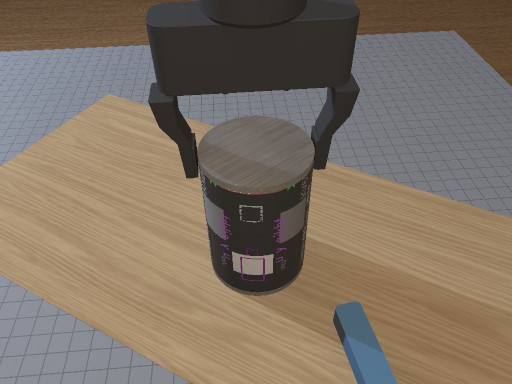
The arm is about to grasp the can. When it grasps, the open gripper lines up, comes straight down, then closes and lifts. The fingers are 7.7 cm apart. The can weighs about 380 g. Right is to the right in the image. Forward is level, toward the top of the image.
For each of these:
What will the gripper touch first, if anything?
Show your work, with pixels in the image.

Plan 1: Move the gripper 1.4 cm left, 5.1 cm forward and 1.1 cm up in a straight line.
Path of the gripper's tip: (255, 165) to (236, 111)
Height above the table: 8.9 cm to 9.9 cm
Nothing is in the way.
Answer: Nothing
